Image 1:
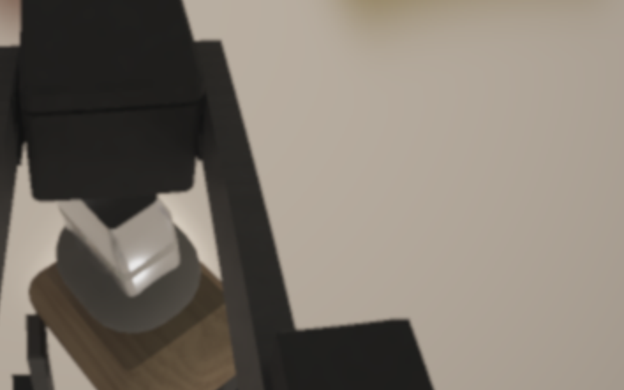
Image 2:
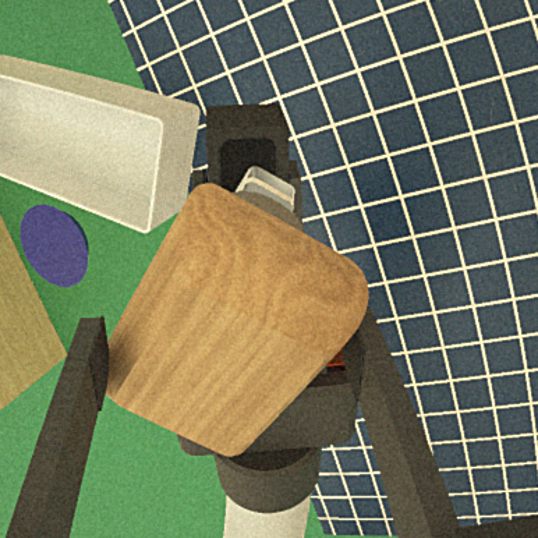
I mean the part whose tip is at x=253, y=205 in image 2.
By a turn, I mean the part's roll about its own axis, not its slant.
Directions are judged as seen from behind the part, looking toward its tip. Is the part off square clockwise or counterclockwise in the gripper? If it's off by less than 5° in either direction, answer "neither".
Clockwise
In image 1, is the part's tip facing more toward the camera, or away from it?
Toward
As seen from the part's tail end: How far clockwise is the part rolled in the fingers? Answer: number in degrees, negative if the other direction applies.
30
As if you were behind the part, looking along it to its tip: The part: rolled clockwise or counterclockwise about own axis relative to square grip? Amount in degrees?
Clockwise, 30°
